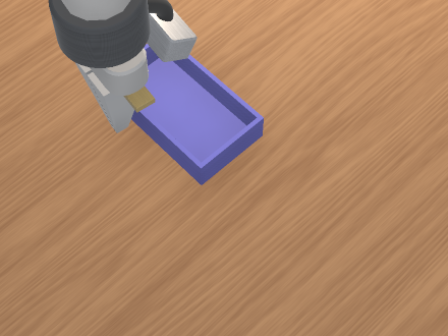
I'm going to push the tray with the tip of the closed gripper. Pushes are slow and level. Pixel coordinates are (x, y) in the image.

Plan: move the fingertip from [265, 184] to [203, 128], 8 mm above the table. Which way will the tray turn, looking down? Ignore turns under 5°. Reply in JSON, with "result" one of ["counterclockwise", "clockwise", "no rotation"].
{"result": "no rotation"}
